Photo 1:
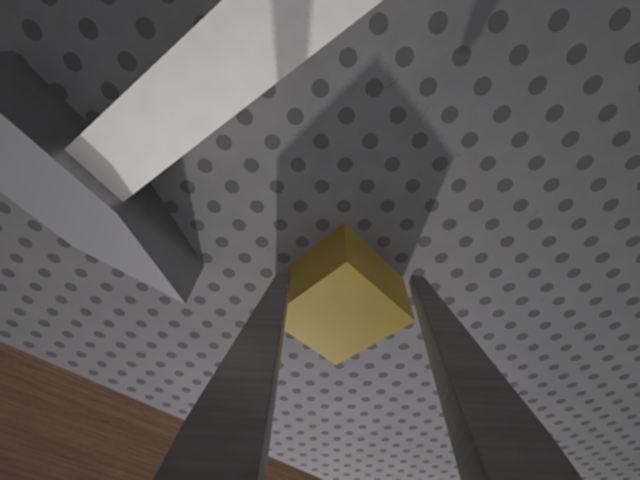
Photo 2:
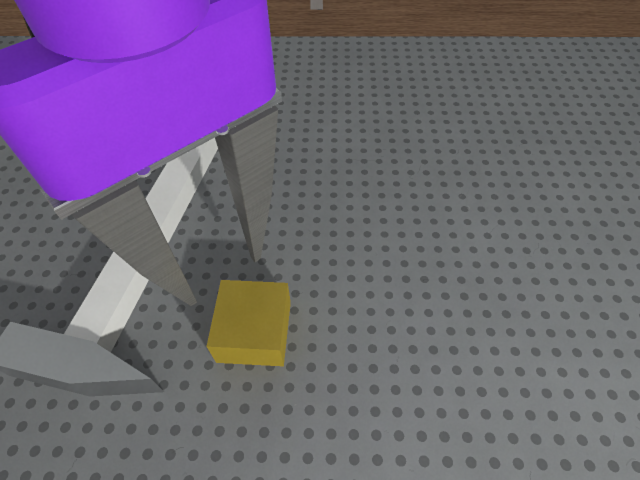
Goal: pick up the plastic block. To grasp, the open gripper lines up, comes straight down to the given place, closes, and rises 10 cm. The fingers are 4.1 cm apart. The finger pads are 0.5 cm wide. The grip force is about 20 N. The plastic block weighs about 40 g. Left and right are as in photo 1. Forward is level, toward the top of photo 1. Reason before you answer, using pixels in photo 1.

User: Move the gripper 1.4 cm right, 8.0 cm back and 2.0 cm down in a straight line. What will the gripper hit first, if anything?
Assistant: Path of the gripper's tip: (350, 276) to (366, 367)
Height above the table: 2.9 cm to 0.9 cm
After 1.5 cm, a finger hits the plastic block at (293, 300).
Answer: The plastic block
